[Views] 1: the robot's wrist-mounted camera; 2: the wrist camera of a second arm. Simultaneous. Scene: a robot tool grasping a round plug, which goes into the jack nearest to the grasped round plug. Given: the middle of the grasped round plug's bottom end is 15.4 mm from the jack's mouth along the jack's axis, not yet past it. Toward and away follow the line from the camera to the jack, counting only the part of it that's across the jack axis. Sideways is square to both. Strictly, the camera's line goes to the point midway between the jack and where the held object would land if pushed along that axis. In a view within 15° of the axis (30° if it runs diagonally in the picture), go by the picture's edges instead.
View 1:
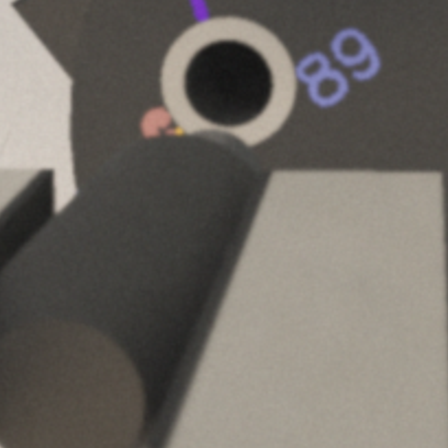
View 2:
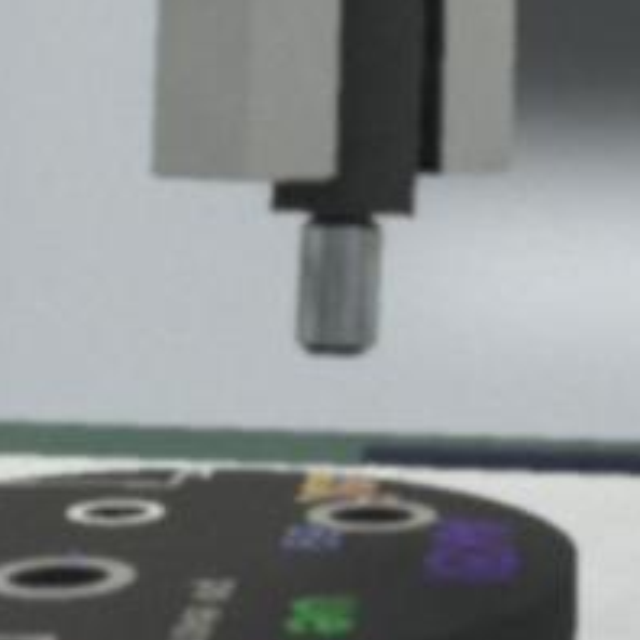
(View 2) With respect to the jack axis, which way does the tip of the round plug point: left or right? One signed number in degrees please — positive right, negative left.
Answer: -1
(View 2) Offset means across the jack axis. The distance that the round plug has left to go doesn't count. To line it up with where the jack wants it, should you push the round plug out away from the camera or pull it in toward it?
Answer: Pull in
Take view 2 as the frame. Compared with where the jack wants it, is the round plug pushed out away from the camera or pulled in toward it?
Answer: Pushed out
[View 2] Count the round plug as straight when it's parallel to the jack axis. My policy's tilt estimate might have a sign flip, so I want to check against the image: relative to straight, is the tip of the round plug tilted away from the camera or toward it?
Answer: The tip is tilted toward the camera.
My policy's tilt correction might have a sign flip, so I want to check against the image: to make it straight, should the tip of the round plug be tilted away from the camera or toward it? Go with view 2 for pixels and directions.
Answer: The tip should be tilted away from the camera.
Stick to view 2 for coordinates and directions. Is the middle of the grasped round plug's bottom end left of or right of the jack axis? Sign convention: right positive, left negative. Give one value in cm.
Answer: -0.4
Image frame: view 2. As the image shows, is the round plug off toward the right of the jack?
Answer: No
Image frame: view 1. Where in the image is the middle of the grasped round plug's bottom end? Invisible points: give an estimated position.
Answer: (216, 171)
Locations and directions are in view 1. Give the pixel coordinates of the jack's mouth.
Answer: (228, 83)
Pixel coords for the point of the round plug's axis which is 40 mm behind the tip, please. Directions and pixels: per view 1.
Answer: (77, 374)
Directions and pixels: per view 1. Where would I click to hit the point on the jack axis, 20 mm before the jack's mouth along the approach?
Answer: (195, 135)
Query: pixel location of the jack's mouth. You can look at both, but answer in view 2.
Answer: (371, 515)
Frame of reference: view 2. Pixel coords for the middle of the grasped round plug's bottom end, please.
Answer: (335, 354)
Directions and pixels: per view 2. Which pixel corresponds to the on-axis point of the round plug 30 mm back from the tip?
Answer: (350, 59)
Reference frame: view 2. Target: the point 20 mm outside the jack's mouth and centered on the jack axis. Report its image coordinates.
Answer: (376, 311)
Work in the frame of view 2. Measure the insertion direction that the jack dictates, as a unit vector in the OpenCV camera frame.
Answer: [-0.02, 0.99, -0.11]
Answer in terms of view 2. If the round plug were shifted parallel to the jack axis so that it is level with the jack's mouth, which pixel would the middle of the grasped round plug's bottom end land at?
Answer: (331, 510)
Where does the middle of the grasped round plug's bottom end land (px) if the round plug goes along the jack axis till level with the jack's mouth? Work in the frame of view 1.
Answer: (239, 128)
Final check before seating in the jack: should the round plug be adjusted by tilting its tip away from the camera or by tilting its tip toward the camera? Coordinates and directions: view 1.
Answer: It should be adjusted by tilting its tip 3° away from the camera.
